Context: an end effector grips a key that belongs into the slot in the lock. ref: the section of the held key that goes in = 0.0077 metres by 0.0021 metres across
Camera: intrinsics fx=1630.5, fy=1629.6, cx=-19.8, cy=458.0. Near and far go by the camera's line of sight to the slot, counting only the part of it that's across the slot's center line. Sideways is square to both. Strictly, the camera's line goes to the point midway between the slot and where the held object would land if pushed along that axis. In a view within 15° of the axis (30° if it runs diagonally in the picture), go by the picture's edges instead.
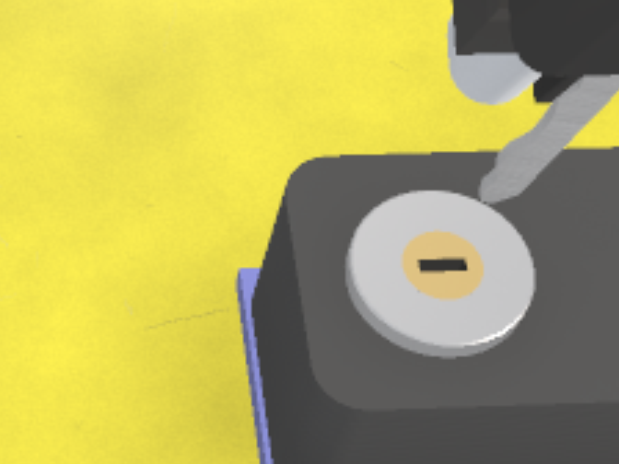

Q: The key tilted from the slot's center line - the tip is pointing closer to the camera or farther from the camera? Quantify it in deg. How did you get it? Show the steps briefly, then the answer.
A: Tip at [486, 197]
30 mm back along its center line: [597, 78]
If it were straight, that would be at [546, 74]
The difference has a component of 20.0 px farther from the camera
At about 5.38 px/mm, that's 20.0 / 5.38 = 3.7 mm
Its upper end leans asin(3.7 / 30) = 7° that way, so its tip points closer to the camera
=> Closer, 7°
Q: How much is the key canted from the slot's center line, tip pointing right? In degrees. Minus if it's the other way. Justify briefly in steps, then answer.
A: Tip at [486, 197]
30 mm back along its center line: [597, 78]
If it were straight, that would be at [546, 74]
The difference has a component of 47.7 px right
At about 7.17 px/mm, that's 47.7 / 7.17 = 6.7 mm
Its upper end leans asin(6.7 / 30) = 13° that way, so its tip points left
=> -13
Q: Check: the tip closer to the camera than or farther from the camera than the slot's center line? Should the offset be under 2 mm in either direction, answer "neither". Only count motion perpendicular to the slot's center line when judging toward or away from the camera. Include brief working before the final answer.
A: Tip at [486, 197], slot at [442, 265]
Gap along the axis ≈ 16.9 mm
Pushed straight in, it lands at [457, 255]
Its miss has a component of 14.7 px farther from the camera
Scale that way ≈ 4.89 px/mm
Offset = 14.7 / 4.89 = 3.0 mm
=> Farther
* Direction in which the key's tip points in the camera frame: [-0.26, 0.43, 0.86]
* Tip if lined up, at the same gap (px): [470, 207]
